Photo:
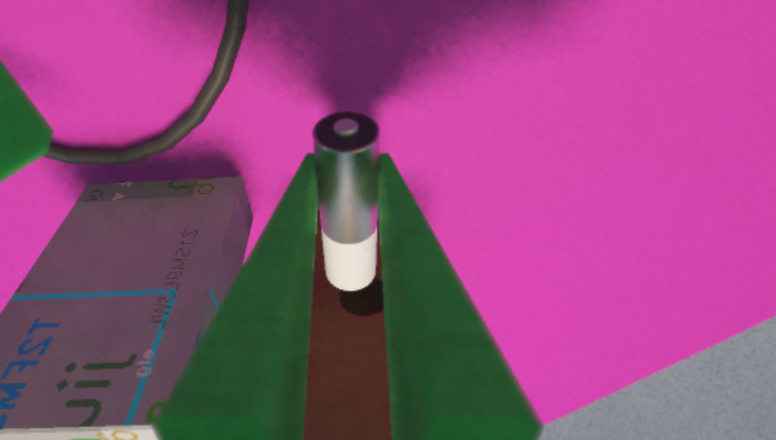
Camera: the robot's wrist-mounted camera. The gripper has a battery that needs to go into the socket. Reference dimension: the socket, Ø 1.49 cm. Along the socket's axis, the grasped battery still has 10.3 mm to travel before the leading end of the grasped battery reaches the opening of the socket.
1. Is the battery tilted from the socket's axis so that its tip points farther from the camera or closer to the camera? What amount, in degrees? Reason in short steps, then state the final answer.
Tip at (350, 269)
50 mm back along its center line: (346, 129)
If it were straight, that would be at (351, 121)
The difference has a component of 8.2 px closer to the camera
At about 2.63 px/mm, that's 8.2 / 2.63 = 3.1 mm
Its back end leans asin(3.1 / 50) = 4° that way, so its tip points farther from the camera
=> farther, 4°
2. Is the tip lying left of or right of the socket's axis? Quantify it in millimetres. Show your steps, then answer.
Tip at (350, 269), socket at (363, 291)
Gap along the axis ≈ 10.3 mm
Pushed straight in, it lands at (350, 291)
Its miss has a component of 12.5 px left
Scale that way ≈ 3.34 px/mm
Offset = 12.5 / 3.34 = 3.7 mm
=> left, 3.7 mm
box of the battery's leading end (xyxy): [325, 249, 375, 291]
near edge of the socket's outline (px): (362, 313)
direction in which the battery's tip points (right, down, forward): [0.02, 0.73, 0.68]
